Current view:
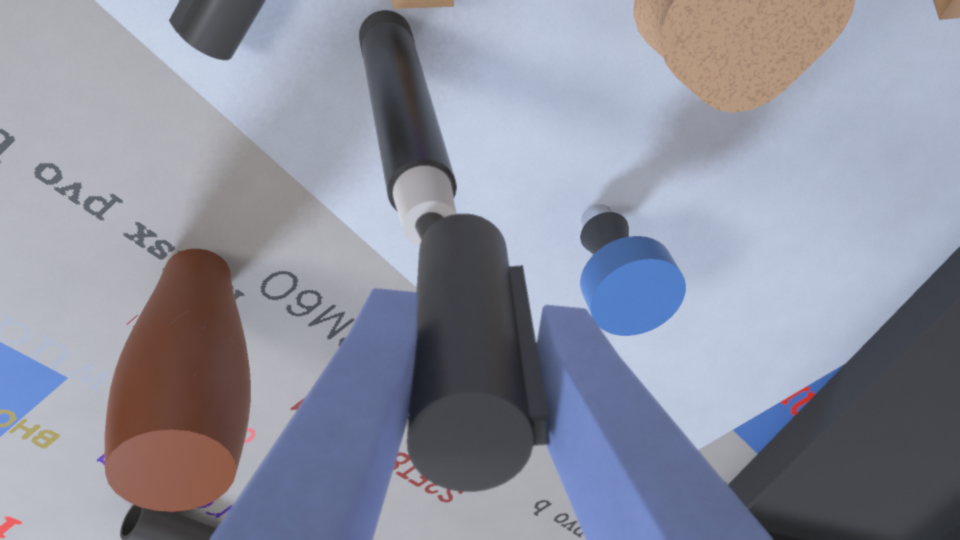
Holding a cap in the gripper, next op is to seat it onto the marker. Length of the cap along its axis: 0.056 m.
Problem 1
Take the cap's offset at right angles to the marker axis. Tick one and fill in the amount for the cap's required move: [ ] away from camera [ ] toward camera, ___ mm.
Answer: Away from camera, 1.1 mm
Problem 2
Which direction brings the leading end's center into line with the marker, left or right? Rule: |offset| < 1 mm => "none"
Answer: Left
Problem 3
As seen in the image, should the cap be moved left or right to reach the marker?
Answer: Left
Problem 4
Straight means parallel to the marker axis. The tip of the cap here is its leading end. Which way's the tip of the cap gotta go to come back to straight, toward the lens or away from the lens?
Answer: Toward
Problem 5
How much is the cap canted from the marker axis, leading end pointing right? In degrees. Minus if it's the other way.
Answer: 6
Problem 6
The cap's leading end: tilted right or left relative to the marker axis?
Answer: Right
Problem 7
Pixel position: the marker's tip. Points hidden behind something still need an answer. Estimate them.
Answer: [436, 249]
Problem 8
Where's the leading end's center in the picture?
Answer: [463, 252]
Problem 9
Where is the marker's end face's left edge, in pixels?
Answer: [426, 251]
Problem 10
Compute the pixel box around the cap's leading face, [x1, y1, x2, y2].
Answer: [418, 212, 507, 291]
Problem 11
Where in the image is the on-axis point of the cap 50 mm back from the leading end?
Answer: [469, 417]
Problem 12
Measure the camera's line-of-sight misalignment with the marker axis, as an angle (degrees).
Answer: 37°
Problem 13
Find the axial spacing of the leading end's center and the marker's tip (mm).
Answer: 4.7 mm
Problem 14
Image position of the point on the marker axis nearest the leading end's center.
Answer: [439, 263]
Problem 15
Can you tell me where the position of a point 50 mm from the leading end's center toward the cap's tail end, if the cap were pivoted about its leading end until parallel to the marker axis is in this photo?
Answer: [520, 457]
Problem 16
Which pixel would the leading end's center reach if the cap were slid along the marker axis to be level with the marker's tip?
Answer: [459, 238]
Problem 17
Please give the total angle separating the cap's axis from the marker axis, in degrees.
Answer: 13°
